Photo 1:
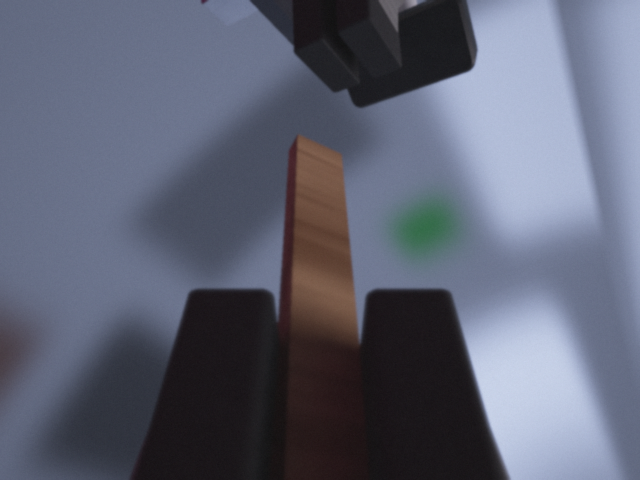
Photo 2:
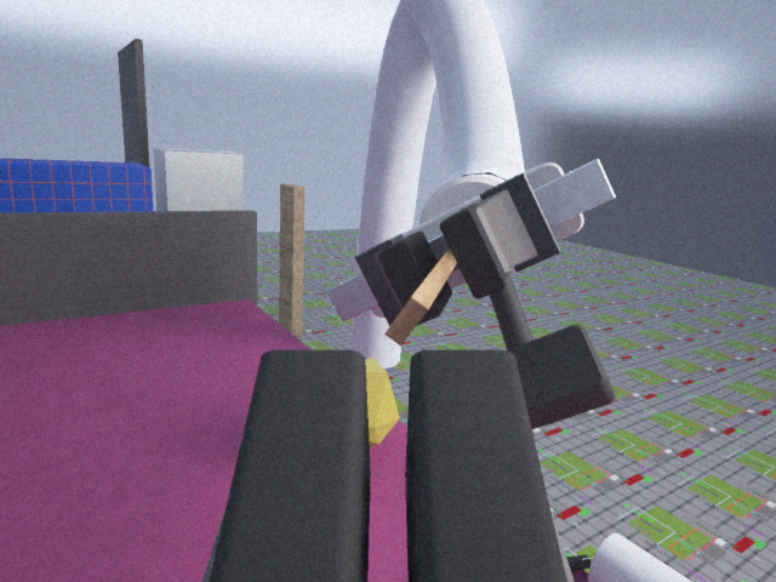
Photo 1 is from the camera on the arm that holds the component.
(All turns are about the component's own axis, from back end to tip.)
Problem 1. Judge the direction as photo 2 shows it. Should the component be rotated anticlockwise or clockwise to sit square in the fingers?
Clockwise
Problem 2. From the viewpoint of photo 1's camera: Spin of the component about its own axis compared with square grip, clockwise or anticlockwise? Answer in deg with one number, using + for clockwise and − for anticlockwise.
28
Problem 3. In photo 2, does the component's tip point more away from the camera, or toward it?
Toward
